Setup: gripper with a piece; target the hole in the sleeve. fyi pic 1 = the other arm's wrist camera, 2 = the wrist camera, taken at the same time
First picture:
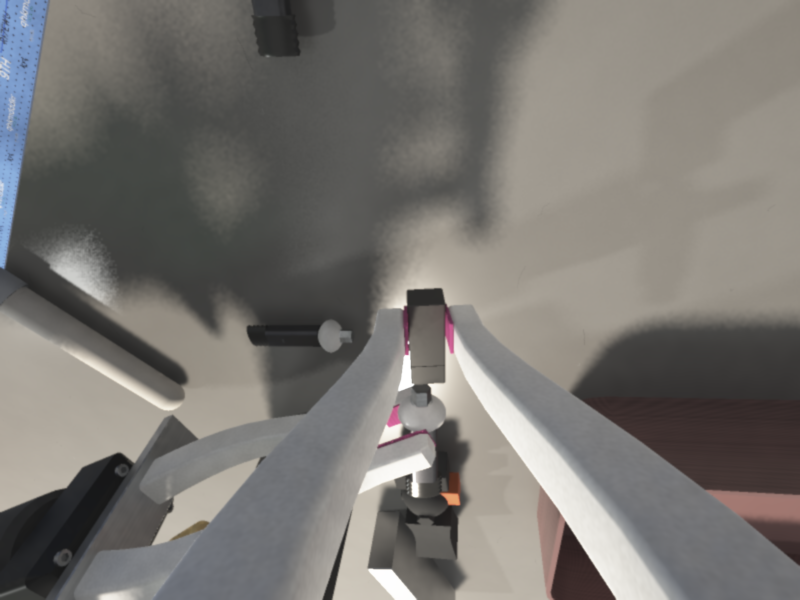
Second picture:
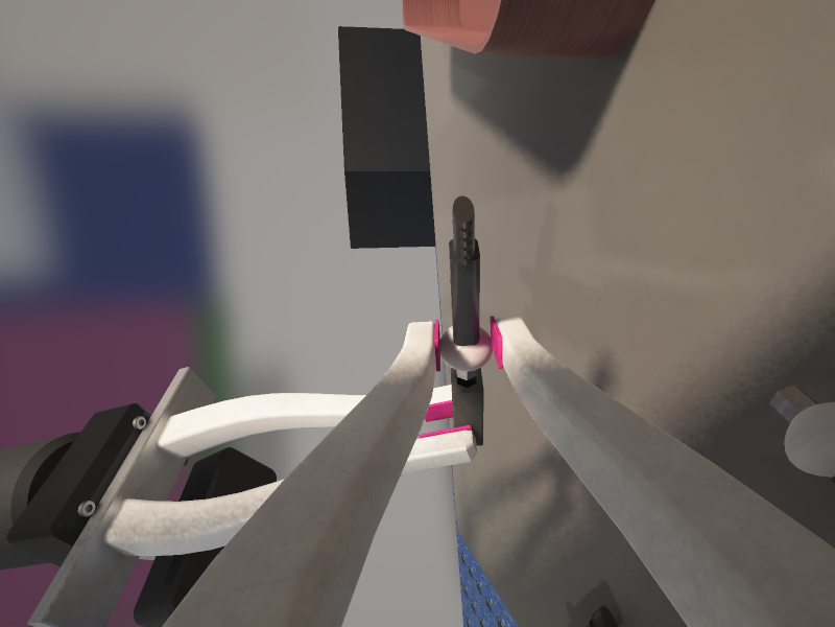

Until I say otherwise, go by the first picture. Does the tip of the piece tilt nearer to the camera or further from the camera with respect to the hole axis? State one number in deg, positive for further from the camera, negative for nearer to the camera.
0
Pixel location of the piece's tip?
[421, 387]
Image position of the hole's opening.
[427, 373]
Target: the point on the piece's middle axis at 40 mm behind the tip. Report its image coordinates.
[423, 475]
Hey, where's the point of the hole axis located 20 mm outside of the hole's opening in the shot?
[428, 423]
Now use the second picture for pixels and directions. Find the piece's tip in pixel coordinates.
[466, 372]
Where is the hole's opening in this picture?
[466, 379]
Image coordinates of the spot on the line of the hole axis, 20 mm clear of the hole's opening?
[465, 327]
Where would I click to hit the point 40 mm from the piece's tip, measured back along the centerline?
[464, 248]
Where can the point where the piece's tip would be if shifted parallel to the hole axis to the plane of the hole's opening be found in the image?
[466, 384]
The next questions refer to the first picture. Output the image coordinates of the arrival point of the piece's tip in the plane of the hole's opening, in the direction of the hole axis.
[420, 374]
